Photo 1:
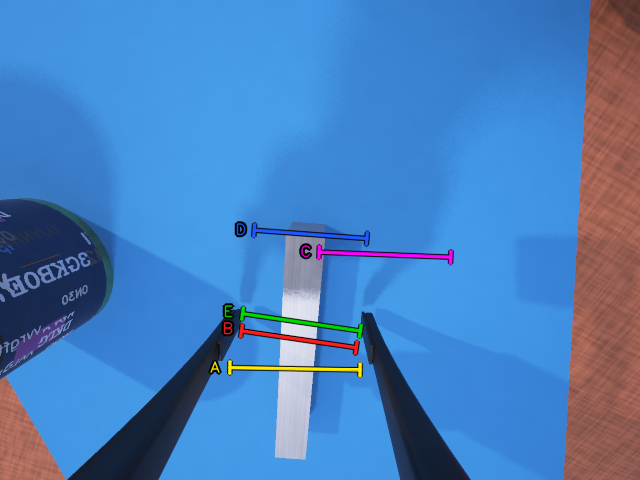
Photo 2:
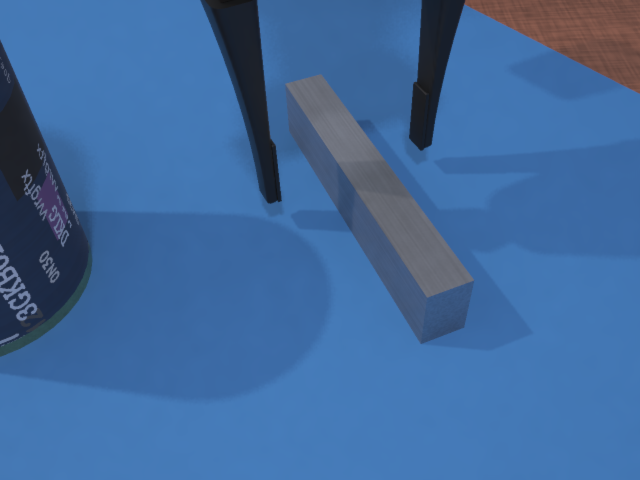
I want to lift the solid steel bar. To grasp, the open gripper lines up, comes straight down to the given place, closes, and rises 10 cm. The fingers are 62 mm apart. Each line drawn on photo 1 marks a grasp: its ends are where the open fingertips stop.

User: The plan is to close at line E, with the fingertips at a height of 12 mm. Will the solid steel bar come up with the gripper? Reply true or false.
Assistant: true
